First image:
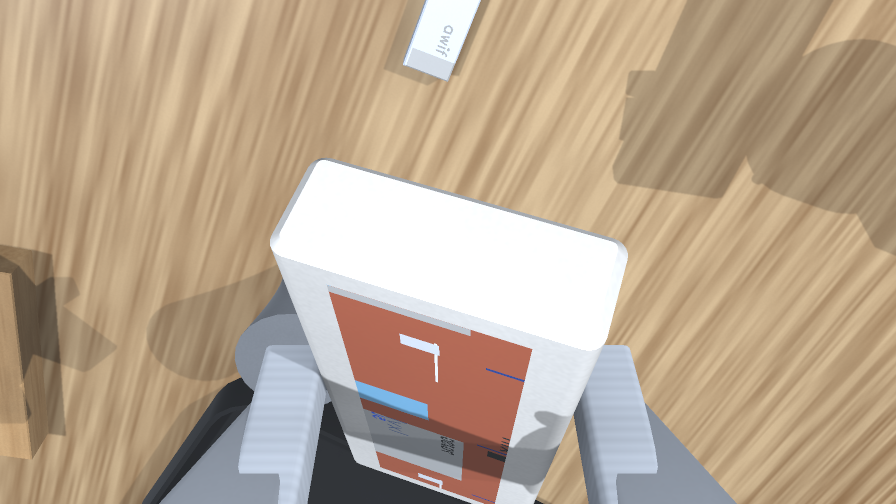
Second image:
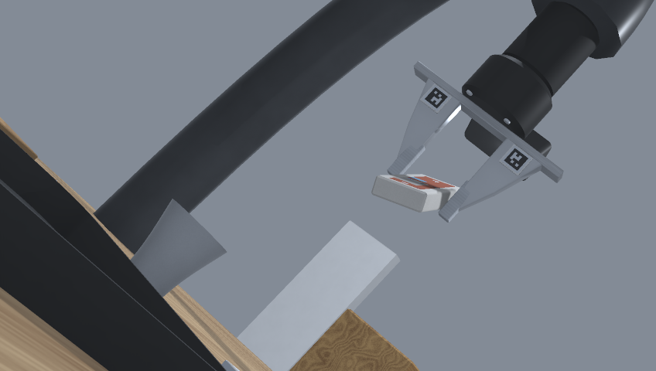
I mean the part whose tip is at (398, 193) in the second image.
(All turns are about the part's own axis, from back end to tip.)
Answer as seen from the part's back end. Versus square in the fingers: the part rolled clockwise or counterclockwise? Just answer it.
clockwise
